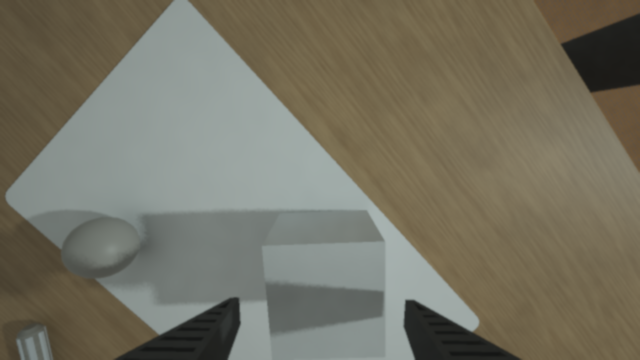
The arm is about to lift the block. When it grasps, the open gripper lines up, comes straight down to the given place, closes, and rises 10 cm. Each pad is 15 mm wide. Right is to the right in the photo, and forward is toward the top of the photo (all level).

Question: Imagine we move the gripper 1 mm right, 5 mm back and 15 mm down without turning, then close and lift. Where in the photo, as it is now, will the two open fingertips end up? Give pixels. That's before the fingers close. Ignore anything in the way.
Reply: (251, 300) and (398, 302)

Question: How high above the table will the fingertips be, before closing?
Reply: 49 mm

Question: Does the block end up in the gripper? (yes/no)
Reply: yes
